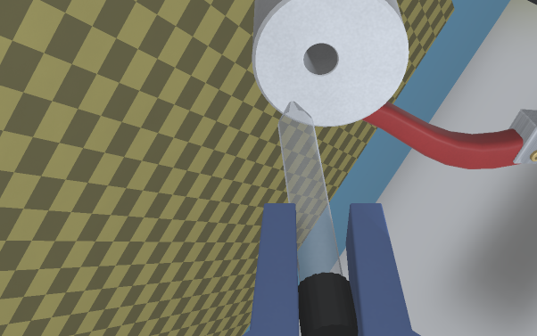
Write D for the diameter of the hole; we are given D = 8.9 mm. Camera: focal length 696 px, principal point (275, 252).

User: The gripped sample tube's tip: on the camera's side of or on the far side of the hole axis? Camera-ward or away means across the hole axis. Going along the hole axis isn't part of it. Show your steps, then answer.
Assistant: Tip at (292, 104), hole at (320, 59)
Gap along the axis ≈ 24.3 mm
Pushed straight in, it lands at (290, 54)
Its miss has a component of 7.6 px towards the camera
Scale that way ≈ 3.57 px/mm
Offset = 7.6 / 3.57 = 2.1 mm
=> camera's side
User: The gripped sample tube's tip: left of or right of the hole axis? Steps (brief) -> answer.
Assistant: Tip at (292, 104), hole at (320, 59)
Gap along the axis ≈ 24.3 mm
Pushed straight in, it lands at (290, 54)
Its miss has a component of 29.5 px left
Scale that way ≈ 3.89 px/mm
Offset = 29.5 / 3.89 = 7.6 mm
=> left
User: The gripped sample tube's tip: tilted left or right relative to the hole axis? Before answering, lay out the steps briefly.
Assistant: Tip at (292, 104)
50 mm back along its center line: (320, 272)
If it were straight, that would be at (297, 252)
The difference has a component of 21.1 px right
At about 5.5 px/mm, that's 21.1 / 5.5 = 3.8 mm
Its back end leans asin(3.8 / 50) = 4° that way, so its tip points left
=> left
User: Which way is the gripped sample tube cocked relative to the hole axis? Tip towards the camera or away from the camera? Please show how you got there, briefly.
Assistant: If it were straight, the gripped sample tube would be seen about 31° from end-on
It's seen about 38° from end-on
Its back end leans 38 - 31 = 7° away from the camera, so its tip points towards the camera
=> towards
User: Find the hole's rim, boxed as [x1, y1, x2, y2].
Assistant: [303, 43, 337, 75]
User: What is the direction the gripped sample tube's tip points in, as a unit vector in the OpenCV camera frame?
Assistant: [-0.09, -0.76, 0.64]
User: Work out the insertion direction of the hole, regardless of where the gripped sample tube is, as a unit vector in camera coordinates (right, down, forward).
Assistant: [0.00, -0.68, 0.73]
